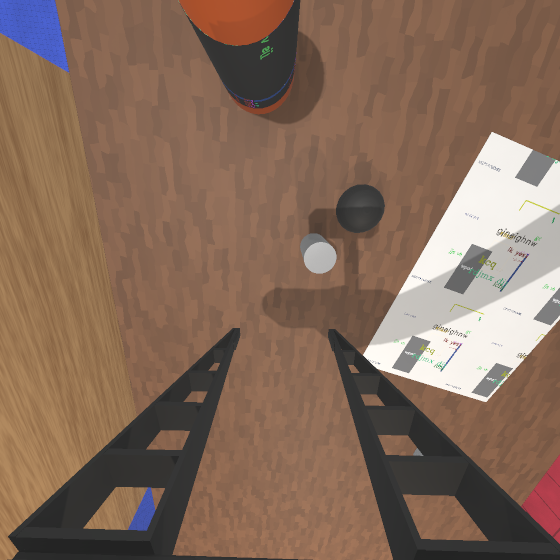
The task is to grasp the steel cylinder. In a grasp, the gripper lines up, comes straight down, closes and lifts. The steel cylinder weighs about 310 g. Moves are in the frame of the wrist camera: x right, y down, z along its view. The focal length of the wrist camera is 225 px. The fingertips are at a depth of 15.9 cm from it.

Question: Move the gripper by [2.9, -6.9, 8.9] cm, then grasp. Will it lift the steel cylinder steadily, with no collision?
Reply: Yes.

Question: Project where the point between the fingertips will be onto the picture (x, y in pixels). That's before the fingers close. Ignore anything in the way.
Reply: [309, 251]

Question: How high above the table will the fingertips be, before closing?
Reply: 1.8 cm
